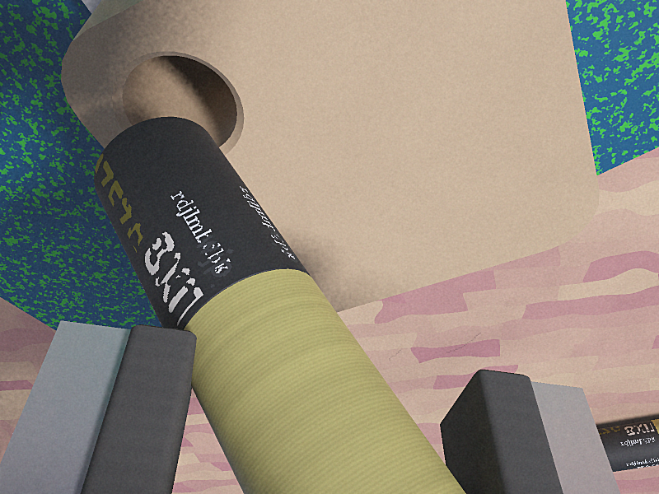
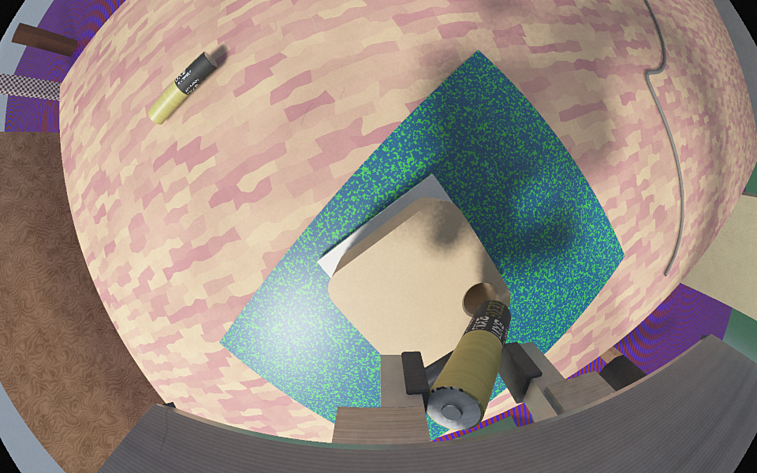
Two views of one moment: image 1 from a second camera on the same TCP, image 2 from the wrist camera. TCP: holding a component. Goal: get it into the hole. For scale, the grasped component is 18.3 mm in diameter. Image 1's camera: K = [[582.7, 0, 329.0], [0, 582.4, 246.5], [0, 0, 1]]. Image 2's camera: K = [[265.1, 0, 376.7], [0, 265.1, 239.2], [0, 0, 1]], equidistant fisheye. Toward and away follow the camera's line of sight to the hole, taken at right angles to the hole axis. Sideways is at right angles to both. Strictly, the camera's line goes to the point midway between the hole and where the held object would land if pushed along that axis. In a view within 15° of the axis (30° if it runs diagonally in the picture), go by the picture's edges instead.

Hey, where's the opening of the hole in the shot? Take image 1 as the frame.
(179, 112)
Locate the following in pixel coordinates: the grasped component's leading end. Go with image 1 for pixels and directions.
(157, 168)
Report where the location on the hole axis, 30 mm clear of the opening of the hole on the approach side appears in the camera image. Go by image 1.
(136, 232)
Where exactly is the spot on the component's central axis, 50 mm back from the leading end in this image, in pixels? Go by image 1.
(335, 465)
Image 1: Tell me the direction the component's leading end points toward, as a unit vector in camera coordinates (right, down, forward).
[-0.52, -0.67, 0.53]
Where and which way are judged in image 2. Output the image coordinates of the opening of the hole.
(480, 300)
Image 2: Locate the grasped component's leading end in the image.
(492, 316)
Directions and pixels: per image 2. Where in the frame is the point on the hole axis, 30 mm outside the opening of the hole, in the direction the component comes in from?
(503, 327)
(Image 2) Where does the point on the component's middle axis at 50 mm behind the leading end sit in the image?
(467, 380)
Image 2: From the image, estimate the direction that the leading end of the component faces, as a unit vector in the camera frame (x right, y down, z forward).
[0.53, -0.17, 0.83]
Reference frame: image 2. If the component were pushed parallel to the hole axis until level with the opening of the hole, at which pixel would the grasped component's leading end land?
(480, 302)
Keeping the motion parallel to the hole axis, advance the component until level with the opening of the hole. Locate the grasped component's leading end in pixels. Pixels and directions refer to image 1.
(179, 106)
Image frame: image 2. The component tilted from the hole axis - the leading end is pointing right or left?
right
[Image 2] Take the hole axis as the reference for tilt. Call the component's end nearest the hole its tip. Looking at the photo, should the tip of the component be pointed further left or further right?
It should be pointed further left.
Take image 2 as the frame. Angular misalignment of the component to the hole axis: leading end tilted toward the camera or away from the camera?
away
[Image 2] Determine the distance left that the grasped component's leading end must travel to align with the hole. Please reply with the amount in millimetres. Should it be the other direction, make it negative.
-0.8
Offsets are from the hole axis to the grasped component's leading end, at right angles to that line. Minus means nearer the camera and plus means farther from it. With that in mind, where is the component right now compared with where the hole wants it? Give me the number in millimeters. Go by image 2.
+0.8 mm
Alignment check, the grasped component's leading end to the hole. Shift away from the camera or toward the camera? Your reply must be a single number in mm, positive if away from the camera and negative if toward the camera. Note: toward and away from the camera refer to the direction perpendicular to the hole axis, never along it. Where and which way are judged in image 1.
1.1
